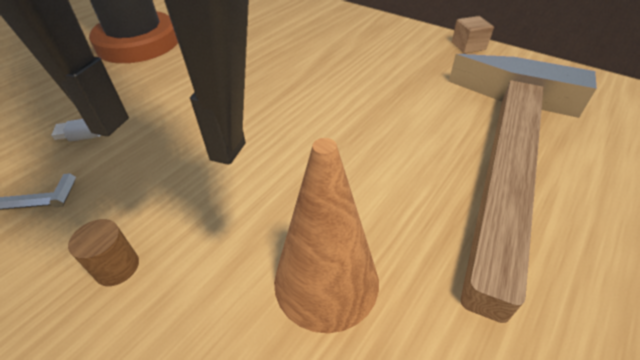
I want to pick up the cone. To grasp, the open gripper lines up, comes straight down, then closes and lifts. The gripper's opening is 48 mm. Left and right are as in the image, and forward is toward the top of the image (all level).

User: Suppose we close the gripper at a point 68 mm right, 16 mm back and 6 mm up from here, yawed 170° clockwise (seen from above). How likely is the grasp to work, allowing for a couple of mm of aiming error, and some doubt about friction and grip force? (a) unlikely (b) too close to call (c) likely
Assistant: b
